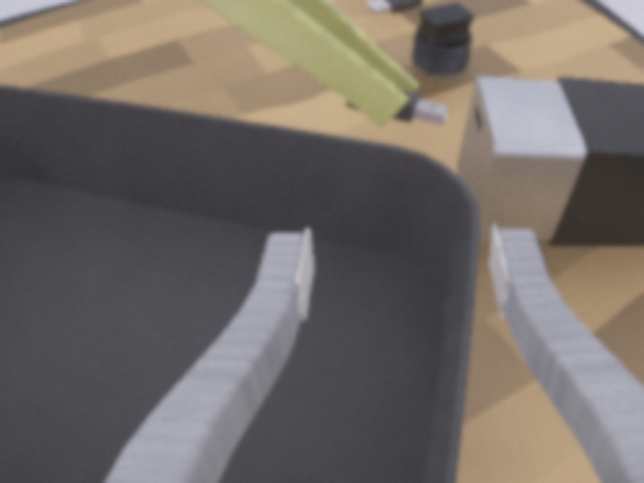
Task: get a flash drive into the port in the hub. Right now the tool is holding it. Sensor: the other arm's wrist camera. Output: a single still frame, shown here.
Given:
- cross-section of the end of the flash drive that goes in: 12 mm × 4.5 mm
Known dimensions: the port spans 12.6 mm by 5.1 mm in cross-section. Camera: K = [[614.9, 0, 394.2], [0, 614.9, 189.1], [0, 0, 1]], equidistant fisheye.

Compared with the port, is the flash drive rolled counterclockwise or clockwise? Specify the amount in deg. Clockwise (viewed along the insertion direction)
Unclear from this view: somewhere between 13 degrees clockwise and 26 degrees counterclockwise. I'd look again from closer, or from another side.
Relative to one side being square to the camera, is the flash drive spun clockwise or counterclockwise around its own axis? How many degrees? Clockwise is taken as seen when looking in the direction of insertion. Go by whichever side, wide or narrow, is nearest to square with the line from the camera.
Can't tell exactly from this view: somewhere between 40 degrees clockwise and 0 degrees. A closer look or another angle would help.
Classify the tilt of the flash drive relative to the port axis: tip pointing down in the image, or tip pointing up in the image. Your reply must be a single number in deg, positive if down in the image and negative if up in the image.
11
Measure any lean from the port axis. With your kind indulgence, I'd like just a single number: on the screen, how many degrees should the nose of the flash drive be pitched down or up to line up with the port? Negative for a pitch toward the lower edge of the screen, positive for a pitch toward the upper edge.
+11°
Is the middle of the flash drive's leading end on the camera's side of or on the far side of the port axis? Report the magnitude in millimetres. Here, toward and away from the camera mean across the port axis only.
Can't tell exactly from this view: somewhere between 14 mm to the camera's side and 4 mm to the far side. I'd look again from closer, or from another side.
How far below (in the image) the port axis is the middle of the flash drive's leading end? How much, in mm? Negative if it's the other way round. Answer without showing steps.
-1
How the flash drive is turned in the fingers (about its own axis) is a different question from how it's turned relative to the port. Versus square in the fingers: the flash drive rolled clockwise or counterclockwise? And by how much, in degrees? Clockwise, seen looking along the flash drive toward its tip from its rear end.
Can't tell exactly from this view: somewhere between 20 degrees clockwise and 20 degrees counterclockwise. I'd look again from closer, or from another side.
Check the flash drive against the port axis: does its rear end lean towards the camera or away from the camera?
Away
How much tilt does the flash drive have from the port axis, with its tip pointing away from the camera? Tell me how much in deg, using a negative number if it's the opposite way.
-14
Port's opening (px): [478, 118]
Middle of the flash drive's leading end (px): [446, 115]
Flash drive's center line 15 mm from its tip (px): [408, 106]
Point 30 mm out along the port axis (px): [402, 115]
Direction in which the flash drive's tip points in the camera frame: [0.96, 0.24, -0.11]
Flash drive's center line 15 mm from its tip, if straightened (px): [407, 114]
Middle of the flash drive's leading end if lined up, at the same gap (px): [444, 117]
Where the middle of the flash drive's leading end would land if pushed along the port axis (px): [479, 117]
